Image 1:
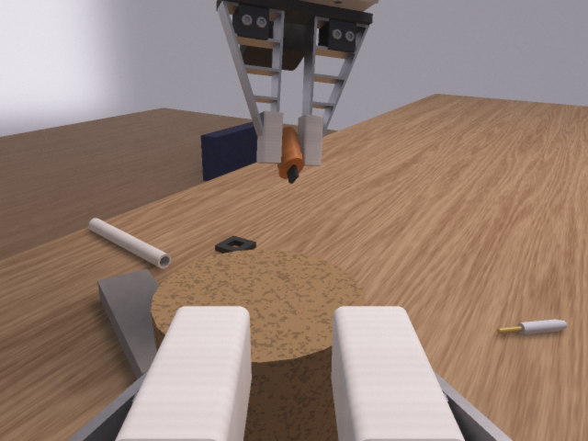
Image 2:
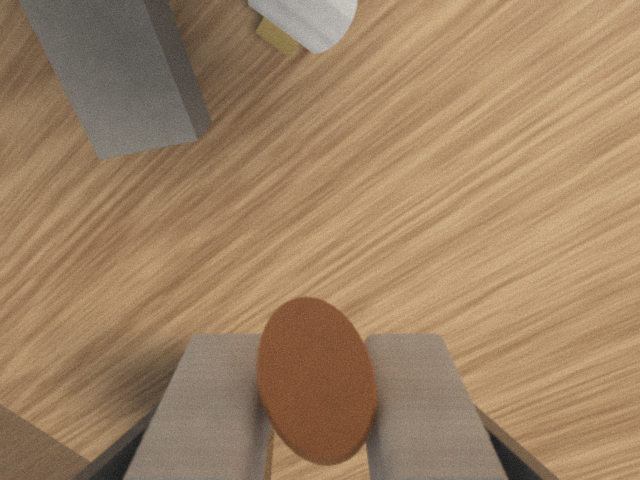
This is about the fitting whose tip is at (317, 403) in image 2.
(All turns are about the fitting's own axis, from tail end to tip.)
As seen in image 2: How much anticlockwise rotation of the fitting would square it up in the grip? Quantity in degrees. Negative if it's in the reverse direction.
-15
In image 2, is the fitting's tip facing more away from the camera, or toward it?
Away
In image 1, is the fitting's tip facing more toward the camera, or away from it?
Toward
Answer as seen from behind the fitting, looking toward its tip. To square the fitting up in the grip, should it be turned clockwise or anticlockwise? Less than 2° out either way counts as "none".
Clockwise
